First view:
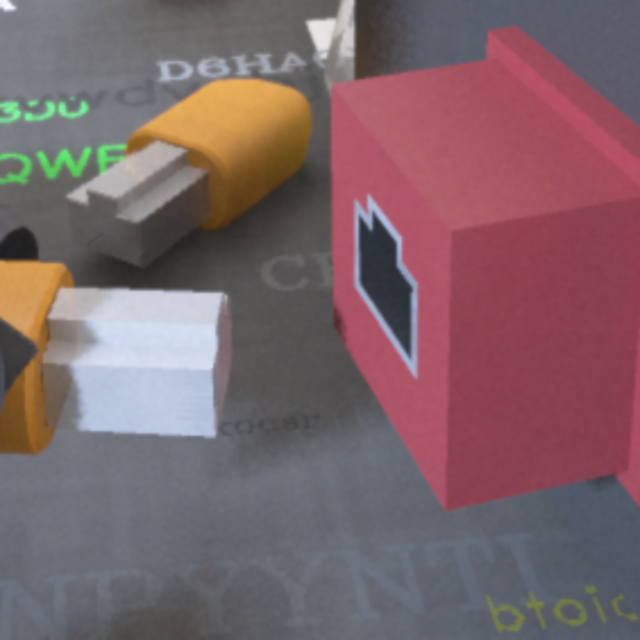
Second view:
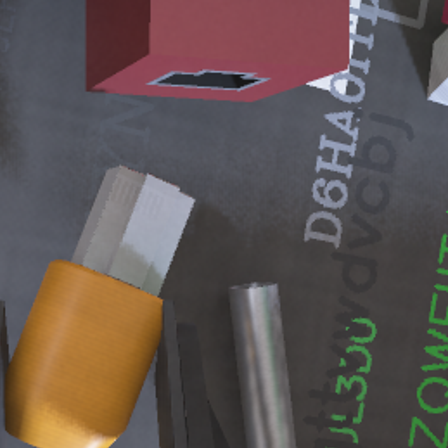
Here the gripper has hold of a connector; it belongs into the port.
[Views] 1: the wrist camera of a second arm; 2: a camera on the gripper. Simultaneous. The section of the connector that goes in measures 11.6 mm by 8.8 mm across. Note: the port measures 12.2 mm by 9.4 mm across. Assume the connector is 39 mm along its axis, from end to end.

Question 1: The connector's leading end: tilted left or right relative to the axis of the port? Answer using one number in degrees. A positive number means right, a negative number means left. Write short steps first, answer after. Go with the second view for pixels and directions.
Leading end at [151, 183]
30 mm back along its center line: [72, 383]
If it were straight, that would be at [148, 396]
The difference has a component of 74.3 px left
At about 7.17 px/mm, that's 74.3 / 7.17 = 10.4 mm
Its back end leans asin(10.4 / 30) = 20° that way, so its leading end points right
So: 20

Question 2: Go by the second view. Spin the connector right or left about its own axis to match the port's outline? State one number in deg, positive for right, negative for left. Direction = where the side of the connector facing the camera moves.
2

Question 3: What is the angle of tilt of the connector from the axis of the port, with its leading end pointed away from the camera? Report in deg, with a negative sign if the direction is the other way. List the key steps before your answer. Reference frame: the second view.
If it were straight, the connector would be seen about 86° from end-on
It's seen about 78° from end-on
Its back end leans 86 - 78 = 8° toward the camera, so its leading end points away from the camera
So: 8

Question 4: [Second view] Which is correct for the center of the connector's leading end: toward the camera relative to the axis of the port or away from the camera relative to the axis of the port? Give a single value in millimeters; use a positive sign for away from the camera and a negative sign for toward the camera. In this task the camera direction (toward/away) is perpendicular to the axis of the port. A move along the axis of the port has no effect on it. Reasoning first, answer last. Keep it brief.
The second view: leading end at [151, 183], port at [207, 81]
The first view: leading end at [224, 363], port at [384, 284]
Let g be the gap along the axis, d the offset away from the second view's camera, and s the offset to the right in the second view
s ≈ -7.5 mm
In the second view it looks 13.8 mm out along the axis: 0.98 g + 0.19 d + 0.01 s = 13.8
In the first view it looks 4.1 mm across the axis (down is positive): 0.98 d + 0.22 s = 4.1
Solving: g = 13.0 mm, d = 5.9 mm
So: 5.9
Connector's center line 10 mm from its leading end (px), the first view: [111, 358]
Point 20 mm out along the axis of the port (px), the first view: [153, 328]
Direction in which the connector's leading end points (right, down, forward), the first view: [0.99, 0.00, -0.15]
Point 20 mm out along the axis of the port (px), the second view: [205, 232]
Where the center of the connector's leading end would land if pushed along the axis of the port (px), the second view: [151, 89]
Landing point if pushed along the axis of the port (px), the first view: [365, 336]
